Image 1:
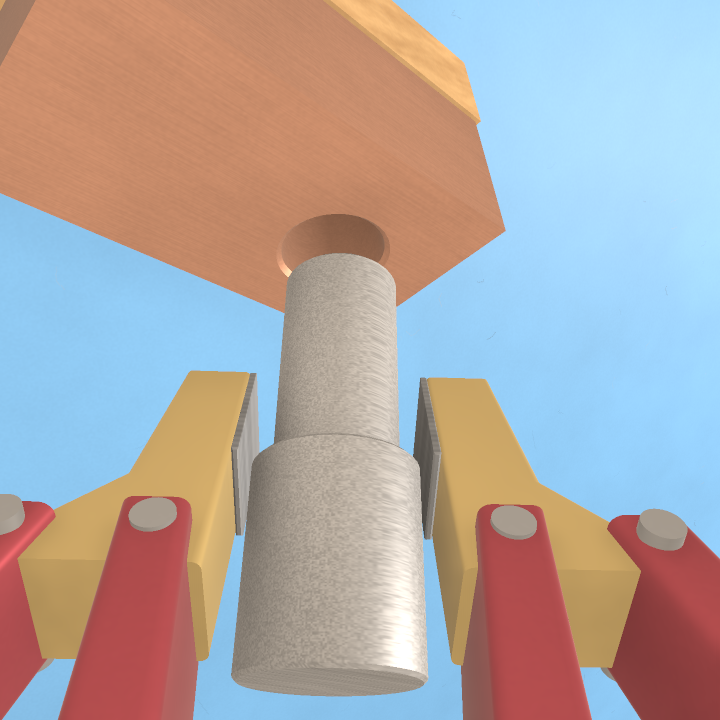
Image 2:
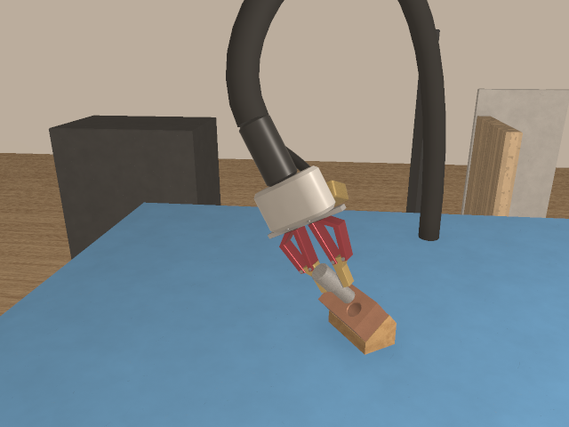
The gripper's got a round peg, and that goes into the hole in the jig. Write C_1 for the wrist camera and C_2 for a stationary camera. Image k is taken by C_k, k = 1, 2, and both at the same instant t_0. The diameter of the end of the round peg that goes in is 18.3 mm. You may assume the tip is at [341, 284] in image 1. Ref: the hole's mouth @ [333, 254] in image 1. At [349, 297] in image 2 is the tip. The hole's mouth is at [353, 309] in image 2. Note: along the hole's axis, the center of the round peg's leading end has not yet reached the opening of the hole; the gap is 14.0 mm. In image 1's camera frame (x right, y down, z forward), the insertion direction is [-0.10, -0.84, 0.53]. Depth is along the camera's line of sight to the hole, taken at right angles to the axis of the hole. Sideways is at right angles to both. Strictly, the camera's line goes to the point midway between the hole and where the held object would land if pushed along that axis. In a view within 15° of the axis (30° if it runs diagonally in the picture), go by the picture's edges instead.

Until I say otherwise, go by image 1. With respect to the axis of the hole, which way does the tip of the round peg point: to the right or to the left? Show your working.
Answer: Tip at [341, 284]
50 mm back along its center line: [332, 585]
If it were straight, that would be at [373, 584]
The difference has a component of 40.9 px to the left
At about 7.65 px/mm, that's 40.9 / 7.65 = 5.3 mm
Its rear end leans asin(5.3 / 50) = 6° that way, so its tip points to the right
Answer: Right
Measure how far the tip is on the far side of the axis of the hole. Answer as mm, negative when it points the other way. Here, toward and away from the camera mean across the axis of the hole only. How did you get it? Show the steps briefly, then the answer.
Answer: Image 1: tip at [341, 284], hole at [333, 254]
Image 2: tip at [349, 297], hole at [353, 309]
Let g be the gap along the axis, d the offset away from image 1's camera, and s the offset to the right in image 1
s ≈ 0.8 mm
In image 1 it looks 5.1 mm out along the axis: 0.76 g + 0.65 d = 5.1
In image 2 it looks 13.9 mm out along the axis: 0.68 g - 0.56 d - 0.47 s = 13.9
Solving: g = 14.0 mm, d = -8.5 mm
Answer: -8.5
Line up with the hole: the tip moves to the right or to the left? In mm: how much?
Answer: Left, 0.8 mm
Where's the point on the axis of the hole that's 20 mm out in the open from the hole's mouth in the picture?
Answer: [342, 341]
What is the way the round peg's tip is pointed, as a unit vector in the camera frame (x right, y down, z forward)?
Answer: [0.01, -0.84, 0.54]
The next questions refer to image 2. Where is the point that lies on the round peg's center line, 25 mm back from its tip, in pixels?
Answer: [337, 287]
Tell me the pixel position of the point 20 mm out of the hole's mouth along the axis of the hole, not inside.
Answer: [346, 300]
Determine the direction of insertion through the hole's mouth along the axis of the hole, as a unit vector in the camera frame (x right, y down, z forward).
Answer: [0.57, 0.62, 0.54]
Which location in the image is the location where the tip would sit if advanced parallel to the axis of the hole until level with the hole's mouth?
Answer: [354, 303]
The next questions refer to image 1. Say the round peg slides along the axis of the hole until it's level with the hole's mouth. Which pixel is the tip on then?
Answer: [334, 222]
